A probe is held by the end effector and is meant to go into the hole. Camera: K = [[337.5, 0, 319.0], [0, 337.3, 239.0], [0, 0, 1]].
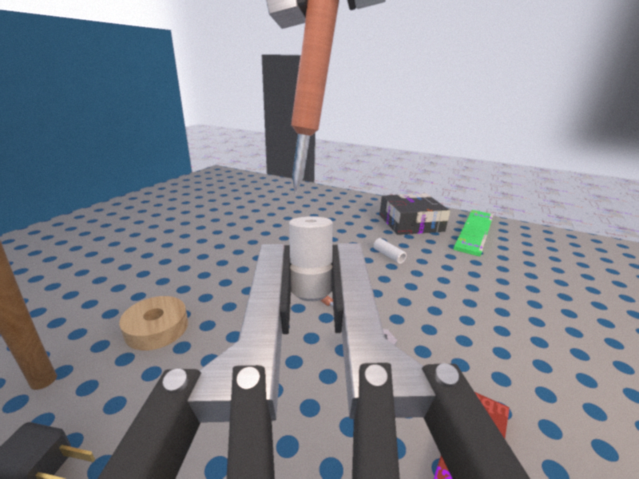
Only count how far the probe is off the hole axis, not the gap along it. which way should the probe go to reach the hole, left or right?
right

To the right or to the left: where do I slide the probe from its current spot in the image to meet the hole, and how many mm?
To the right, 4 mm

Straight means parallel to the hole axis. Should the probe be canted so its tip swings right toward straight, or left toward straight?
Right

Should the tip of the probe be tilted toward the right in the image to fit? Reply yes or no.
yes

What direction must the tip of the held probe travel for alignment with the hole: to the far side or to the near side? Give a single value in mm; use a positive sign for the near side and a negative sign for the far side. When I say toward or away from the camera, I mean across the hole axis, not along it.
0

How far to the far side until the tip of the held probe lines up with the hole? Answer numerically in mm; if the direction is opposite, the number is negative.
0

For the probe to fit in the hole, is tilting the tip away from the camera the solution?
No

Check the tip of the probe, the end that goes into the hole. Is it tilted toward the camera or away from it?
Away from it

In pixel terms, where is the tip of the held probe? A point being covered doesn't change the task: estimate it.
(295, 193)

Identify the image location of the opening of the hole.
(310, 220)

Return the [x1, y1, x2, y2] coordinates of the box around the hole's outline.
[304, 219, 316, 222]

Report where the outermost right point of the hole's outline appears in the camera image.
(316, 220)

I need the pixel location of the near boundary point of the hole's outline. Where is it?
(310, 222)

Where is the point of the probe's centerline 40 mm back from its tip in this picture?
(318, 38)

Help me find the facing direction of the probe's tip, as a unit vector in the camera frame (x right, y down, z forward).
[-0.17, 0.93, 0.31]

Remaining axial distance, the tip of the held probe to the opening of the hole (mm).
8 mm

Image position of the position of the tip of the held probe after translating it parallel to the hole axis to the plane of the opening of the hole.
(295, 221)

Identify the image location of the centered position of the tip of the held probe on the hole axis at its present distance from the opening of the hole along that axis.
(310, 193)
